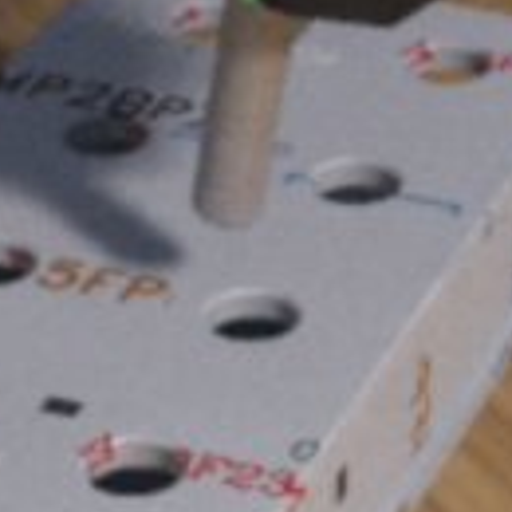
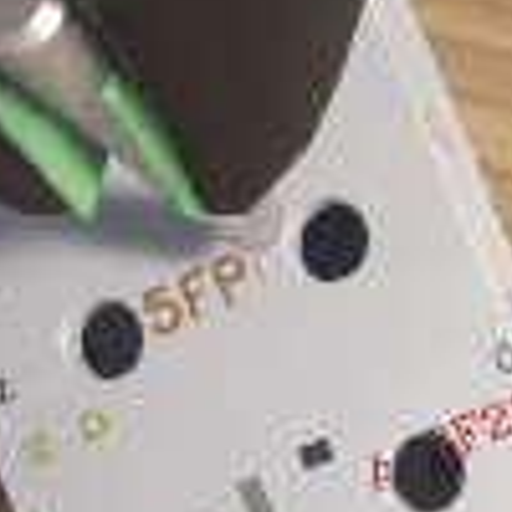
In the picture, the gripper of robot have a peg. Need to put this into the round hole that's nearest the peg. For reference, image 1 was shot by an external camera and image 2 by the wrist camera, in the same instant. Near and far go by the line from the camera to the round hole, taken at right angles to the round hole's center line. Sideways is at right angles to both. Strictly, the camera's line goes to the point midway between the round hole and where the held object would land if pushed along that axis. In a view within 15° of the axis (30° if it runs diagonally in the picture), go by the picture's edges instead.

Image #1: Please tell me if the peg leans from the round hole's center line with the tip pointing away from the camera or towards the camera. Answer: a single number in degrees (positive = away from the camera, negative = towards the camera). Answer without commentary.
1
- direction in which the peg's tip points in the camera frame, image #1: [-0.20, 0.77, 0.61]
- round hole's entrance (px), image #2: [326, 239]
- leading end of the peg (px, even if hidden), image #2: [254, 222]
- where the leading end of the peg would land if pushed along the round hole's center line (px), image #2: [295, 238]
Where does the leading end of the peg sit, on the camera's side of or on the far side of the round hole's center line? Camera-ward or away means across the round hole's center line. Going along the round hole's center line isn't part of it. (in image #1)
far side
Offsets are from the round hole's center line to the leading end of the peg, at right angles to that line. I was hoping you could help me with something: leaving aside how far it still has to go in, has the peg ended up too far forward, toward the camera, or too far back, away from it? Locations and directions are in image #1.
back
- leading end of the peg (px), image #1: [225, 214]
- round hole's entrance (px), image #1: [251, 314]
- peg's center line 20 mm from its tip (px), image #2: [184, 159]
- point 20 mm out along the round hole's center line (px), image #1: [247, 148]
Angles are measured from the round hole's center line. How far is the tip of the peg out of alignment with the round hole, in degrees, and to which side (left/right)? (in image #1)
10 degrees, left
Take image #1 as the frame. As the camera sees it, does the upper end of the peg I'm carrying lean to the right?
Yes
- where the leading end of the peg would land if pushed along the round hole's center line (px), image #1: [227, 300]
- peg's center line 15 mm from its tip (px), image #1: [247, 89]
